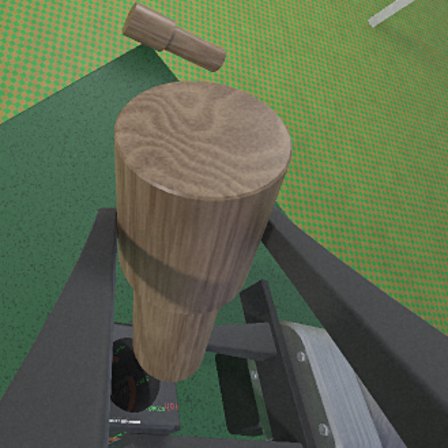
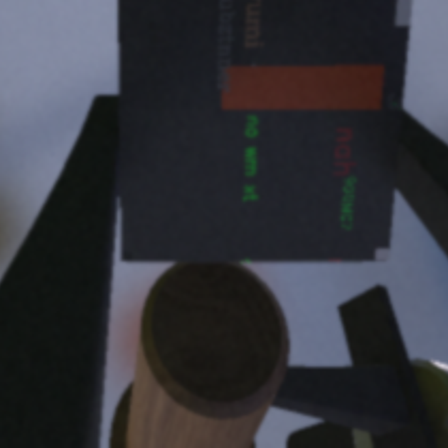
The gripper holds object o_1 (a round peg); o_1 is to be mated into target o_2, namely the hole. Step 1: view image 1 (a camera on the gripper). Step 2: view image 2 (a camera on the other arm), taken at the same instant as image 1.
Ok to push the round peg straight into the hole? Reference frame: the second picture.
No. Swing the round peg's back end 7° to the right and 24° toward the viewer, pivoting on its leading end. Move the round peg 3.5 mm to the right and 4.0 mm away from the viewer. Then guide it straight in.
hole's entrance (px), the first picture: [131, 373]
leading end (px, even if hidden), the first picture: [168, 343]
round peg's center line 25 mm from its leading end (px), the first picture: [172, 317]
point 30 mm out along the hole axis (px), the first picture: [162, 353]
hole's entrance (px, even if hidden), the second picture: [238, 179]
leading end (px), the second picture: [216, 325]
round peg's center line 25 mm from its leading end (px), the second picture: [202, 374]
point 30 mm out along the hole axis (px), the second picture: [234, 313]
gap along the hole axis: 29.6 mm
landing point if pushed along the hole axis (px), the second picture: [219, 189]
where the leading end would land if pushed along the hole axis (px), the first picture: [137, 363]

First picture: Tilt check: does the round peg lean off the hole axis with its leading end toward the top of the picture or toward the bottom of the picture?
down

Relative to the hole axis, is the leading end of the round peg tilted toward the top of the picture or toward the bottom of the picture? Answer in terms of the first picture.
down
